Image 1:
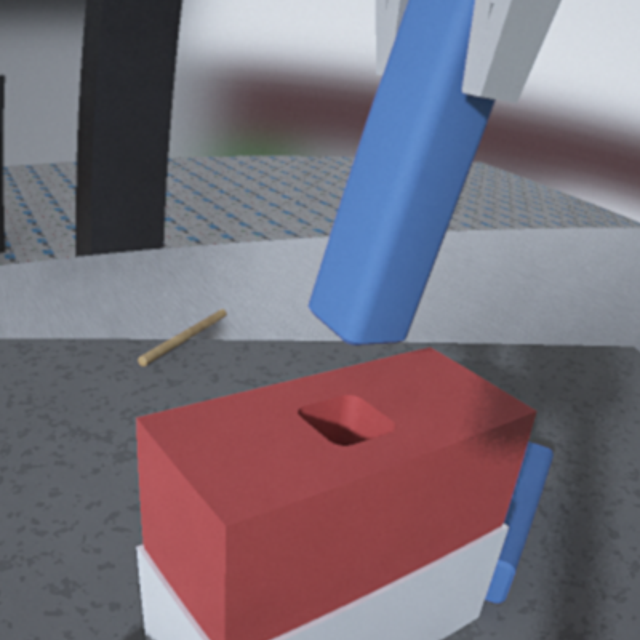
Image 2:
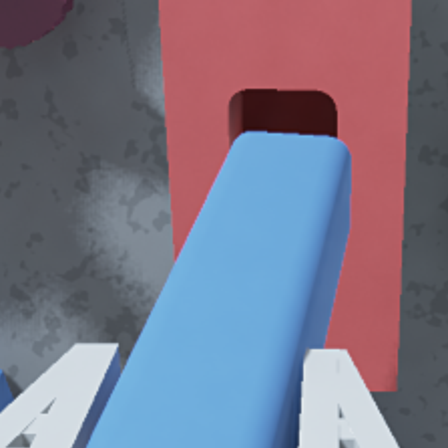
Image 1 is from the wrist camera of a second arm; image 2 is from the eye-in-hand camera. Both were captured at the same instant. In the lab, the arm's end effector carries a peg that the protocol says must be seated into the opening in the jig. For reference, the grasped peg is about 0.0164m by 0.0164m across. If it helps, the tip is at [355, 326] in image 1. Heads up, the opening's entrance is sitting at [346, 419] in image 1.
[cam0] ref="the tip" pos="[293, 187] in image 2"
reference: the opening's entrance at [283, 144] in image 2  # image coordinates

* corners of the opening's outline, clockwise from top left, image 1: [291, 409], [353, 392], [402, 428], [339, 449]
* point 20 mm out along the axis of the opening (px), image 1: [359, 331]
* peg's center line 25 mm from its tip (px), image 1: [396, 208]
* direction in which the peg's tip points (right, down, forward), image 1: [-0.31, 0.85, 0.42]
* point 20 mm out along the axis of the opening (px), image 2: [277, 181]
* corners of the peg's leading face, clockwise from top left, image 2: [241, 135], [344, 142], [342, 236], [244, 229]
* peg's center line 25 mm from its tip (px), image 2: [263, 274]
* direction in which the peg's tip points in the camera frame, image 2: [0.07, -0.55, 0.83]
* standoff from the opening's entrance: 20.1 mm
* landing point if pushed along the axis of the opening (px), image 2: [297, 149]
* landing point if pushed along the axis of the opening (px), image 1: [343, 413]
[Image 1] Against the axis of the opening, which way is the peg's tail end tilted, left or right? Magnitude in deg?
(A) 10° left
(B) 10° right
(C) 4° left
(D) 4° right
B
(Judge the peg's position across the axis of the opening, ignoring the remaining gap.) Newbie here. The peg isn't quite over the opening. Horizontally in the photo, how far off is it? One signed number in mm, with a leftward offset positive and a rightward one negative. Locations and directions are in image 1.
+0.9 mm
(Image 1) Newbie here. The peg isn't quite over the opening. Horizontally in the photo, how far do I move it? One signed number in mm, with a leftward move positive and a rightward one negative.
-0.9 mm
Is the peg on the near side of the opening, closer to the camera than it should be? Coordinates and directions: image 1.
No
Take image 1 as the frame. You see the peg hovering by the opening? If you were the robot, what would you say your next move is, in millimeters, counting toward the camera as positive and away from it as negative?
+2.1 mm
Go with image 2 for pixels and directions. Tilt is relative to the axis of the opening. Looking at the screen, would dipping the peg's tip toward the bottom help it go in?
Yes
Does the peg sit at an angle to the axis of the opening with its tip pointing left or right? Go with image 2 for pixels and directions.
right
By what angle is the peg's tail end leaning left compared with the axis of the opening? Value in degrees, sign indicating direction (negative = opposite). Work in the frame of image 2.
6
